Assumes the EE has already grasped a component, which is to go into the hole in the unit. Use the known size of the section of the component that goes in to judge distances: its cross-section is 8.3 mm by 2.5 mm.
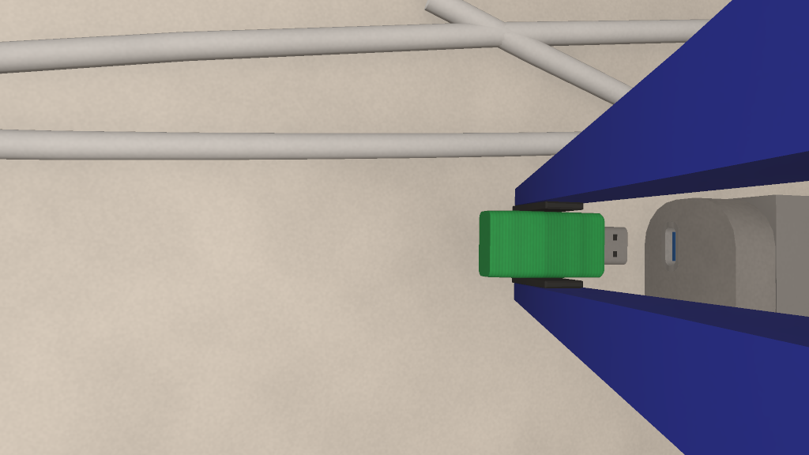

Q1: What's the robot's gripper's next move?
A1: It's lined up and straight, so push it straight in.
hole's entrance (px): (670, 246)
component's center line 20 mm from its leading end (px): (542, 244)
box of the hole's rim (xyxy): [665, 226, 675, 266]
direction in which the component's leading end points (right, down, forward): [0.97, 0.02, 0.25]
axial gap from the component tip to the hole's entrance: 12.3 mm
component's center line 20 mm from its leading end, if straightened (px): (543, 244)
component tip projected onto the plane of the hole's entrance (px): (671, 246)
